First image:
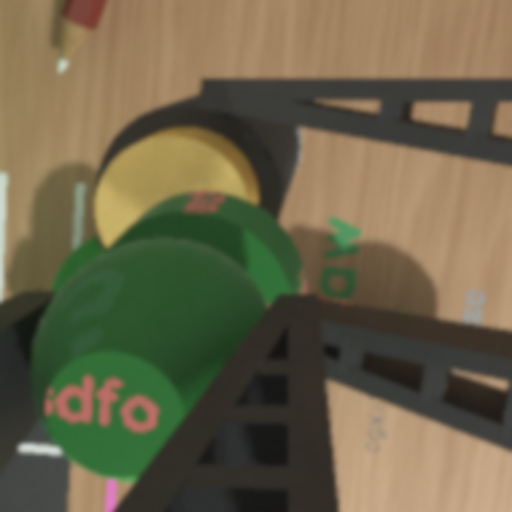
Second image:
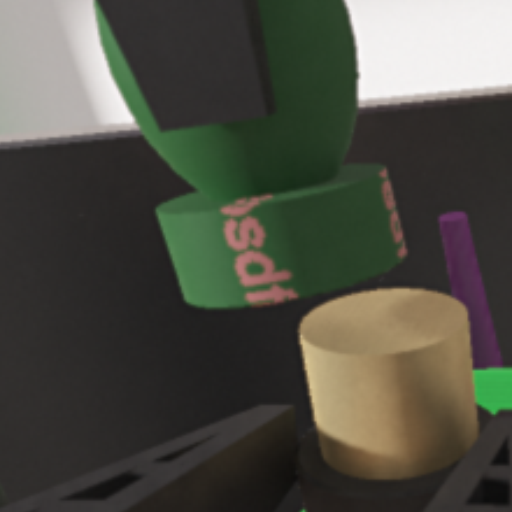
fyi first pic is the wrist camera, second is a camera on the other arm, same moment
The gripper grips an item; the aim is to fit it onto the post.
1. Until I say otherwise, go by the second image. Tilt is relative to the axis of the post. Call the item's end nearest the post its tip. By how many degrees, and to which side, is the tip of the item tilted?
6° to the right
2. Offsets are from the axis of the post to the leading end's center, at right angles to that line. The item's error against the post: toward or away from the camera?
Toward
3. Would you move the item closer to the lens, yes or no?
No
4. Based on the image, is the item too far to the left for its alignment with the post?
Yes
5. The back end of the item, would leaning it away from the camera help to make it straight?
No
